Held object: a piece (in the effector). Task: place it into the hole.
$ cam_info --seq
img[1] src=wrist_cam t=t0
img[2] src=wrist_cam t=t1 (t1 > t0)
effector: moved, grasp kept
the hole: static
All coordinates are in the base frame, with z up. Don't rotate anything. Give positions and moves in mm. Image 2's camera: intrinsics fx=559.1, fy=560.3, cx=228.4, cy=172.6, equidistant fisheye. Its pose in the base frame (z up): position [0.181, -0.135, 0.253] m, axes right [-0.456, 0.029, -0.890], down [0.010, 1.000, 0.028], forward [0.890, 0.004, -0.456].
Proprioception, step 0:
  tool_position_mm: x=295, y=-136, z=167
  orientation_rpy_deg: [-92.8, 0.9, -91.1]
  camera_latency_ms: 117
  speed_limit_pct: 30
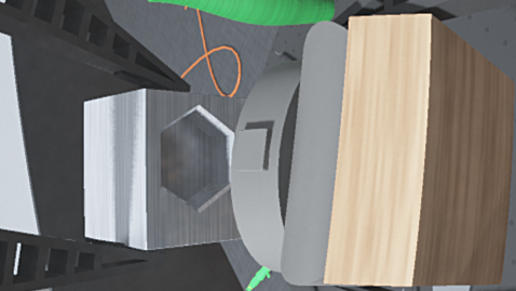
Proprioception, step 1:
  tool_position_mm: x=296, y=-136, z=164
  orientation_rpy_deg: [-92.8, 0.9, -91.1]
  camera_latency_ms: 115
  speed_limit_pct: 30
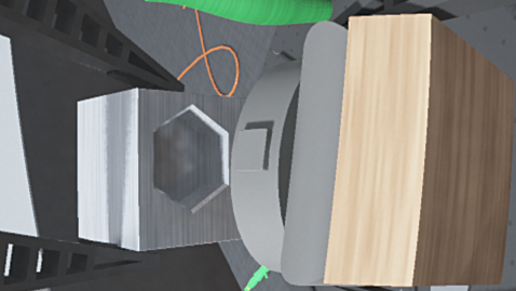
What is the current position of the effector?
x=296, y=-136, z=164
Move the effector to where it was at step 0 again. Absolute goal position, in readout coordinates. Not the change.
x=295, y=-136, z=167
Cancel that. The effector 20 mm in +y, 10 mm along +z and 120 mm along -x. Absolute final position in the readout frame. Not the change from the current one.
x=176, y=-116, z=174
